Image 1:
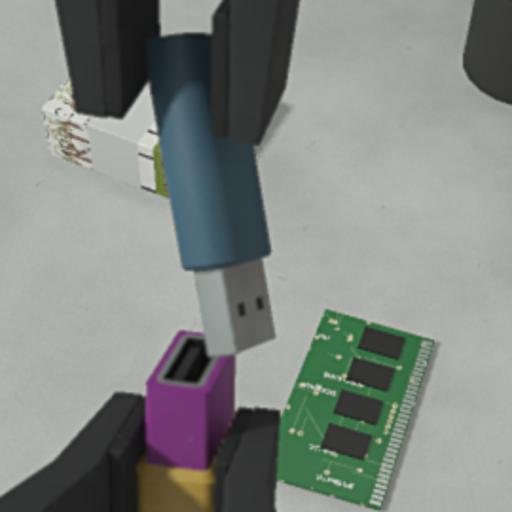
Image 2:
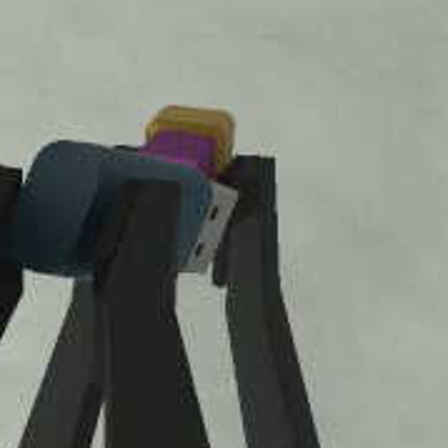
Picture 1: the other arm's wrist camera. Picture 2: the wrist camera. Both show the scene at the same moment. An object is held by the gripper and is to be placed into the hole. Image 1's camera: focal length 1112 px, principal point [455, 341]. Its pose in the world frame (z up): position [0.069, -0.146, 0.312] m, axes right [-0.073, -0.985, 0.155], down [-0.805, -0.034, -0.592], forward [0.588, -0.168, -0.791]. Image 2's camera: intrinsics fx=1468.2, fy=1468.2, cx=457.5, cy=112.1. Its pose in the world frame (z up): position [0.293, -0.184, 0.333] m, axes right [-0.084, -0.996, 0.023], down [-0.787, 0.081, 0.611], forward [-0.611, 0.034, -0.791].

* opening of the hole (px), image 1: [192, 359]
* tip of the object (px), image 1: [243, 348]
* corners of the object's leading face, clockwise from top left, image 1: [207, 358], [249, 341], [277, 338], [236, 355]
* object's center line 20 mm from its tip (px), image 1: [218, 205]
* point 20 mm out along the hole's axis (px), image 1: [192, 230]
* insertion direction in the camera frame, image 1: [-0.11, 0.87, 0.48]
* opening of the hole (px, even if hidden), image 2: [161, 212]
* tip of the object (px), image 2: [209, 227]
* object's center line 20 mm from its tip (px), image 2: [143, 218]
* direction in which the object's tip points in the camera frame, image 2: [0.24, 0.13, 0.96]
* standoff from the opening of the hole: 3.2 mm
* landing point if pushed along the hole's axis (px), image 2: [213, 220]
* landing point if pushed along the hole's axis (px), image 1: [243, 367]
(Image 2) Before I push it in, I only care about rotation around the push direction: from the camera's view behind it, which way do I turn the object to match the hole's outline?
Counterclockwise
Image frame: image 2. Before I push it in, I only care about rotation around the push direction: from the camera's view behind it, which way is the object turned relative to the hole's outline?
Clockwise
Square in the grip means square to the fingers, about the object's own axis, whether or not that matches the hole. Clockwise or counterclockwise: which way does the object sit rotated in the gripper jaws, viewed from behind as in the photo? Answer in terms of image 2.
Clockwise
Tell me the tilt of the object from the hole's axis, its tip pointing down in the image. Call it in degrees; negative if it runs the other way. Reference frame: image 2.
20.3
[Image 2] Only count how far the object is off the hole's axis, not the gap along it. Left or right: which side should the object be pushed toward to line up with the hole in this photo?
left
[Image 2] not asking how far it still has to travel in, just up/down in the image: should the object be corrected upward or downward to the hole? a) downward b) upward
b
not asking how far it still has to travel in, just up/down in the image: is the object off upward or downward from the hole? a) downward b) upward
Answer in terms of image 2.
a
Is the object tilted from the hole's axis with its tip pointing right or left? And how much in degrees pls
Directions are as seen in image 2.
13.2° right
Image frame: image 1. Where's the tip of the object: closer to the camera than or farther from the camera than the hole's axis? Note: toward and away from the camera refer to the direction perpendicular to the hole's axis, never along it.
closer
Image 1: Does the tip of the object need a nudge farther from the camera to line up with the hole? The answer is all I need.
yes
